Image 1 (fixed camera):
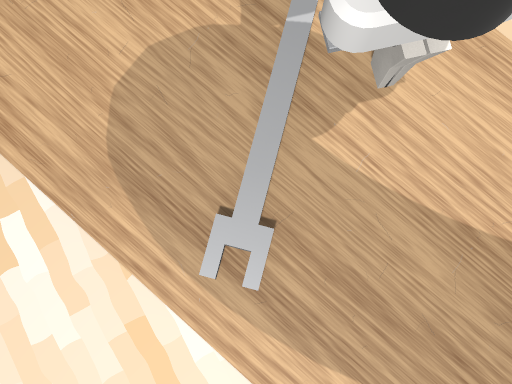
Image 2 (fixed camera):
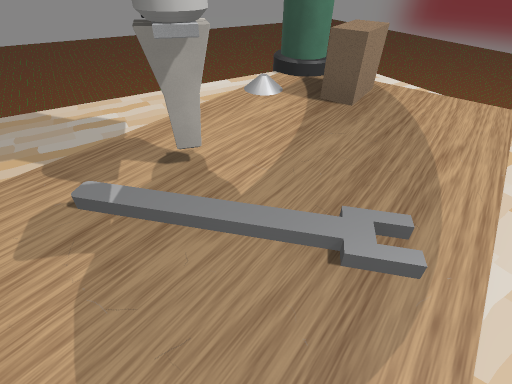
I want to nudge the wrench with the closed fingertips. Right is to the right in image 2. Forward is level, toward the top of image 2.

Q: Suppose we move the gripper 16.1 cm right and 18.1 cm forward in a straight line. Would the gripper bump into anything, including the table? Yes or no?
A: Yes
